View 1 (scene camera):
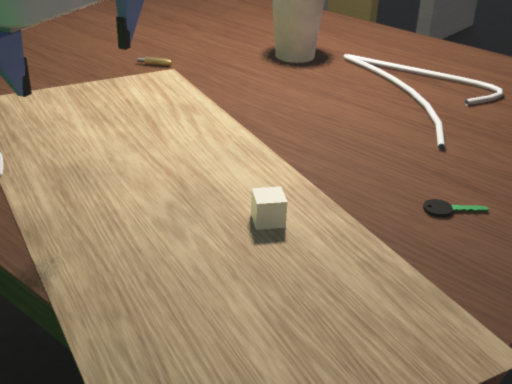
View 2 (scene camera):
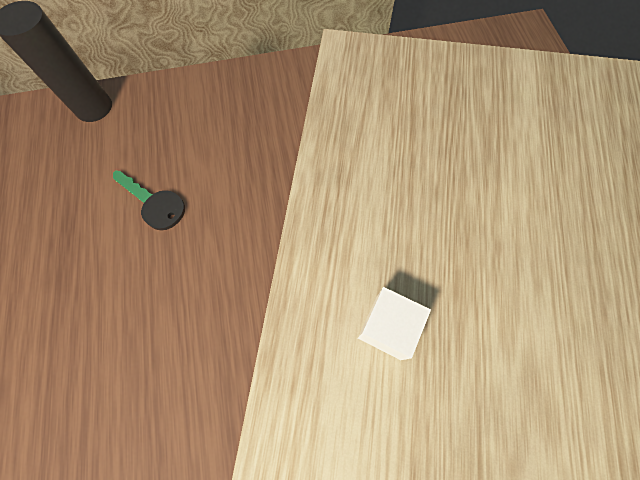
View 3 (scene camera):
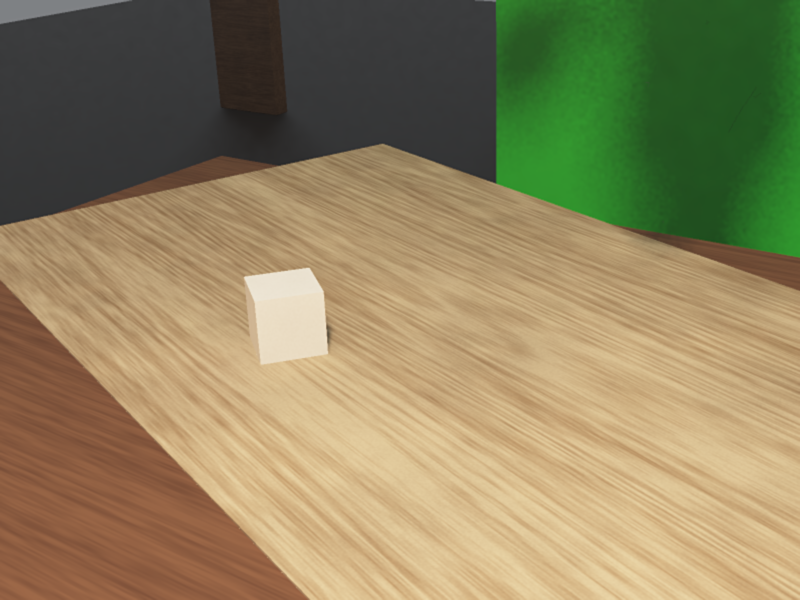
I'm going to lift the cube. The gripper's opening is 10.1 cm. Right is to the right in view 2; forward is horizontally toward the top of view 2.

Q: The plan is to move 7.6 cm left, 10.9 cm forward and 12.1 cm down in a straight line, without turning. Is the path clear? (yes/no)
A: no
